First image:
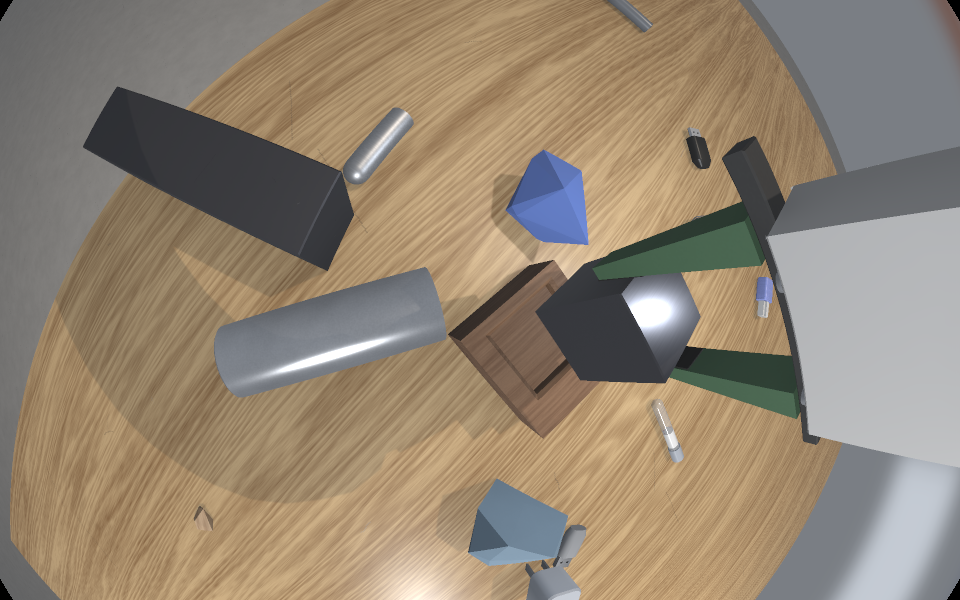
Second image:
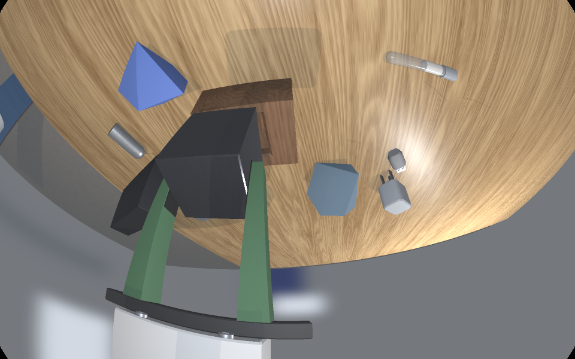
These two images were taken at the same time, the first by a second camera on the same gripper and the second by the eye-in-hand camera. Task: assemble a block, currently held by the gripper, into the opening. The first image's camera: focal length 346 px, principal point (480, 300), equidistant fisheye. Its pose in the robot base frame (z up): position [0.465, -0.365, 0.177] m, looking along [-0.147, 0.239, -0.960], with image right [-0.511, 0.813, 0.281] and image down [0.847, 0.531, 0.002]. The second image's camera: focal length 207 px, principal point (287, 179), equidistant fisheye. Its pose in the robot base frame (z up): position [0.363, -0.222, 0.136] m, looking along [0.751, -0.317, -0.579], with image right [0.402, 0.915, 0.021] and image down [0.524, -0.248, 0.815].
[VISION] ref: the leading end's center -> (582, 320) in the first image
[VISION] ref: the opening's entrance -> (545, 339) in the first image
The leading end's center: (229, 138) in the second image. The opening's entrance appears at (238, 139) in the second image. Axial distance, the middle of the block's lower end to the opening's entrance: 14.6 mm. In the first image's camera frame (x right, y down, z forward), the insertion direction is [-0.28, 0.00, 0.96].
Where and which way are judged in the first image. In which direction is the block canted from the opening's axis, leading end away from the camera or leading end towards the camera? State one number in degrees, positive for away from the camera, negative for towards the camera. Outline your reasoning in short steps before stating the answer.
Leading end at (582, 320)
30 mm back along its center line: (633, 312)
If it were straight, that would be at (624, 324)
The difference has a component of 8.1 px away from the camera
At about 1.91 px/mm, that's 8.1 / 1.91 = 4.2 mm
Its back end leans asin(4.2 / 30) = 8° that way, so its leading end points towards the camera
So: -8
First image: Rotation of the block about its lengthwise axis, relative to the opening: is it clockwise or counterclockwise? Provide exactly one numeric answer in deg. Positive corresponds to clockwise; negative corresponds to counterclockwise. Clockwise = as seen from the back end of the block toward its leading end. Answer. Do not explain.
+3
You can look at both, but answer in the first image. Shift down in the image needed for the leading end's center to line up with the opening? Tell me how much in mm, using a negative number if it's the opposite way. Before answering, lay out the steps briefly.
Leading end at (582, 320), opening at (545, 339)
Gap along the axis ≈ 14.6 mm
Pushed straight in, it lands at (566, 318)
Its miss has a component of 23.8 px up in the image
Scale that way ≈ 2.06 px/mm
Offset = 23.8 / 2.06 = 11.6 mm
So: +11.6
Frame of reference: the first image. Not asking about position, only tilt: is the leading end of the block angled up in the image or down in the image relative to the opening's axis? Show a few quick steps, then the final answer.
Leading end at (582, 320)
30 mm back along its center line: (633, 312)
If it were straight, that would be at (624, 324)
The difference has a component of 13.8 px up in the image
At about 2.6 px/mm, that's 13.8 / 2.6 = 5.3 mm
Its back end leans asin(5.3 / 30) = 10° that way, so its leading end points down in the image
So: down
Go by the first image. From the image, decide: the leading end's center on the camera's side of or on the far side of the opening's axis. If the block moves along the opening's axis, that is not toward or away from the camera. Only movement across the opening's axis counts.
far side
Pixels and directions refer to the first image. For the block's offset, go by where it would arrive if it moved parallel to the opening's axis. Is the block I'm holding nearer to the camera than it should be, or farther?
It's farther than it should be.
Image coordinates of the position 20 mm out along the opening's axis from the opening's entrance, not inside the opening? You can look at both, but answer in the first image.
(566, 344)
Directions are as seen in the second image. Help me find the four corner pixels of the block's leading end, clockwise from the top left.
(194, 113), (255, 107), (262, 161), (208, 163)
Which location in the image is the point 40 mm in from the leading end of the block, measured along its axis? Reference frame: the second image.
(209, 182)
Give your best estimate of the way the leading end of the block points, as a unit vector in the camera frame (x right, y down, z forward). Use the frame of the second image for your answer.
[0.01, -0.66, 0.75]
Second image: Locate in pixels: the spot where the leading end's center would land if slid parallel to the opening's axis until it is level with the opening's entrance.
(232, 123)
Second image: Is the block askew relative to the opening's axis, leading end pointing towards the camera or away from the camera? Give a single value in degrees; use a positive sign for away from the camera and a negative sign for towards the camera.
+12
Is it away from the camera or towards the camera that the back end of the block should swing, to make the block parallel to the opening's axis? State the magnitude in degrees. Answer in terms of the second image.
away, 12°
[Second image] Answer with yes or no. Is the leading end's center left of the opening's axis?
yes
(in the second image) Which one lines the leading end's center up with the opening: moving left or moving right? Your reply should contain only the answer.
right
